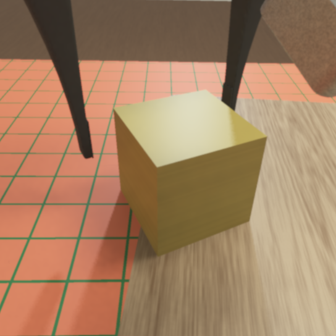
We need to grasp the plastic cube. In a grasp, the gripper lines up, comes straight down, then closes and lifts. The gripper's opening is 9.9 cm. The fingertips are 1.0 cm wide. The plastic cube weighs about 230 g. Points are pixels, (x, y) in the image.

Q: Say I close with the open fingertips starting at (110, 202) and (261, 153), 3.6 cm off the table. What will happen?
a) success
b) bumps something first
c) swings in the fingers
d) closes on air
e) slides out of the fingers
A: a
